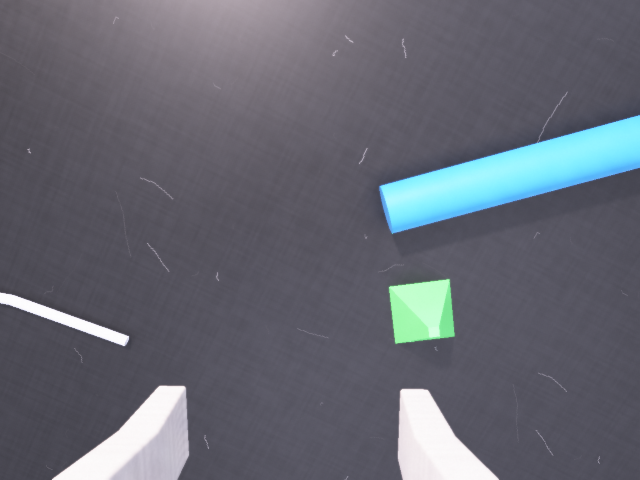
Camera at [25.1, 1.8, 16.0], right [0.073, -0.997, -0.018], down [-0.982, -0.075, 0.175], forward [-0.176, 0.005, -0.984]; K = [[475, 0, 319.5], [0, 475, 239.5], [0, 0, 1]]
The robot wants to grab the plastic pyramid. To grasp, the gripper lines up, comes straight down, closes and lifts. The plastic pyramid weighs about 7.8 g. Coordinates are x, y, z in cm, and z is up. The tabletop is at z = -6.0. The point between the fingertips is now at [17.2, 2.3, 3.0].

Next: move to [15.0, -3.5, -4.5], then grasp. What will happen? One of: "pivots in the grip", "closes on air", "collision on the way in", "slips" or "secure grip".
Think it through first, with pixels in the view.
Open fingertips: [357, 384] and [494, 386]
Their height above the table: 1.5 cm
Way in: clear.
Between the pads: nothing. They close 1.1 cm to the side of it.
Answer: closes on air
